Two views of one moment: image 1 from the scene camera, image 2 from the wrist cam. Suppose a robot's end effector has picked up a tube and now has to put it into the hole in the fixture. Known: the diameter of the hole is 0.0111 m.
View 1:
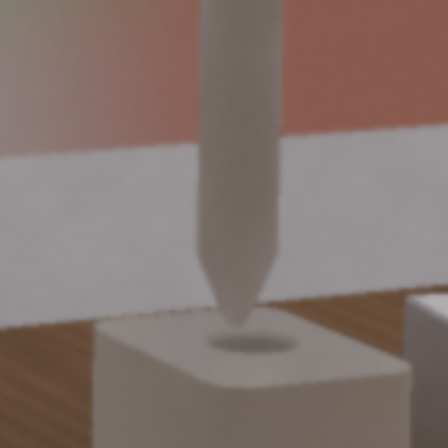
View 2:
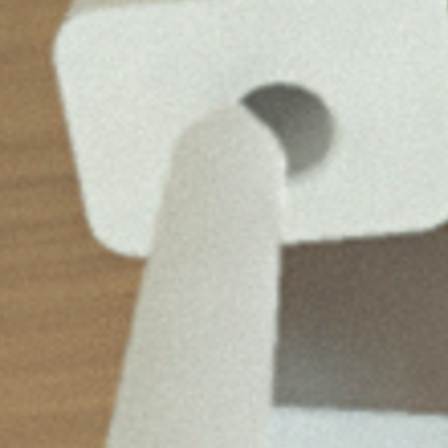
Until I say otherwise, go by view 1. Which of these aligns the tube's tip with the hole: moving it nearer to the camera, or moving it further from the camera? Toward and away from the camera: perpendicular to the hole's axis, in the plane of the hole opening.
further
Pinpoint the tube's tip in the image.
[235, 325]
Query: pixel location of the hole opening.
[251, 341]
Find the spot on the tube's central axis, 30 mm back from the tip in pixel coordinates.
[240, 92]
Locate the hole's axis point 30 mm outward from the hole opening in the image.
[255, 112]
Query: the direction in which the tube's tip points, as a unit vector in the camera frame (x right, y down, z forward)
[-0.01, 0.99, 0.11]
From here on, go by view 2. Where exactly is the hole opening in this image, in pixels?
[280, 134]
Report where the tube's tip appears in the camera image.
[234, 114]
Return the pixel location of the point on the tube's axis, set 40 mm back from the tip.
[195, 395]
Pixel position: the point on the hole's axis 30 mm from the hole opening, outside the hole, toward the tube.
[270, 321]
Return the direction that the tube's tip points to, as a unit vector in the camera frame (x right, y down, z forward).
[0.00, -0.40, 0.92]
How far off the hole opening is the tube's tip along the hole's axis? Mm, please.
3.4 mm
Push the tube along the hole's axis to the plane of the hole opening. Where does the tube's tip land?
[236, 97]
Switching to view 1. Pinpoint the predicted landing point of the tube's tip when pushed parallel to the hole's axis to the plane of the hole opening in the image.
[234, 351]
